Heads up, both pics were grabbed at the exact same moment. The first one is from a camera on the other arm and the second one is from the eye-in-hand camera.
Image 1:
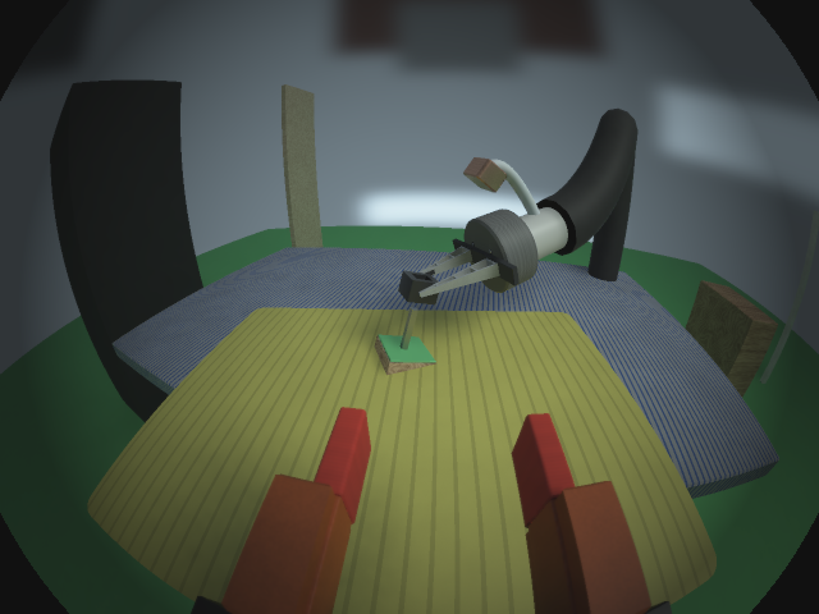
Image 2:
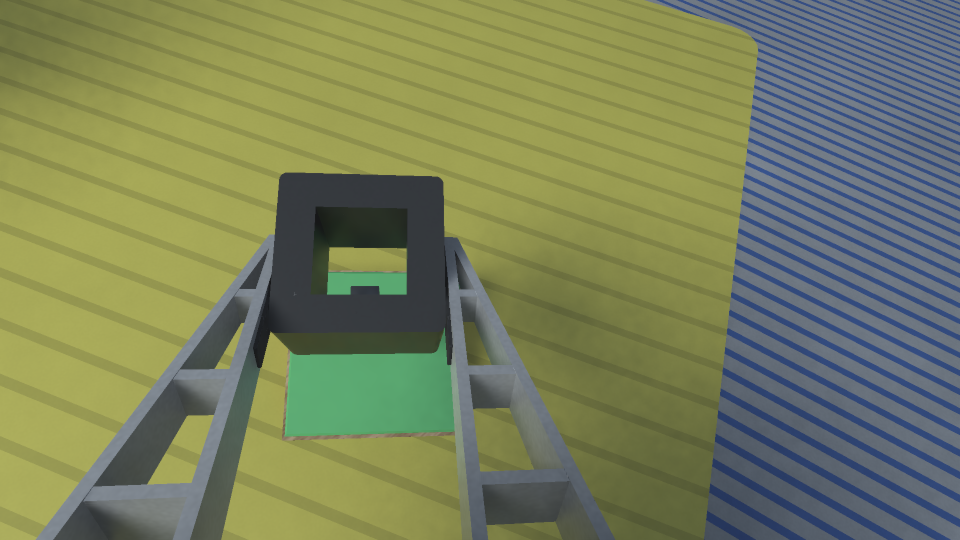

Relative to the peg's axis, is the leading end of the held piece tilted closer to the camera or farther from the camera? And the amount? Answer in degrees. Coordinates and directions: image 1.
0°
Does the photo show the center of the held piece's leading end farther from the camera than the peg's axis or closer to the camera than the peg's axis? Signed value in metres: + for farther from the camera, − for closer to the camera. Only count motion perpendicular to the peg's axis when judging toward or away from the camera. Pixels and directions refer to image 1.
0.0010
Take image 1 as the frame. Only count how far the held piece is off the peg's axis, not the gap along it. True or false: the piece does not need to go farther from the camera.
True
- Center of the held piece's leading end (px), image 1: [416, 297]
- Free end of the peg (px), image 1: [414, 308]
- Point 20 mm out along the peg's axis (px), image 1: [419, 290]
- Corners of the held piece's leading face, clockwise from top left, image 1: [397, 290], [424, 293], [436, 305], [407, 302]
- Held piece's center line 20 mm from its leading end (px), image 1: [421, 278]
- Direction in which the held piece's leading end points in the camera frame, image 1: [-0.24, 0.91, 0.35]
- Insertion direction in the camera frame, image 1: [-0.24, 0.91, 0.34]
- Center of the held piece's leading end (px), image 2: [367, 284]
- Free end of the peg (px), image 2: [364, 299]
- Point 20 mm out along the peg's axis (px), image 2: [358, 273]
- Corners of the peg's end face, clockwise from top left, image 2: [350, 286], [379, 286], [378, 313], [349, 313]
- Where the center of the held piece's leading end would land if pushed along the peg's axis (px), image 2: [370, 298]
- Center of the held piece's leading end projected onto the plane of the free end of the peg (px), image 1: [413, 308]
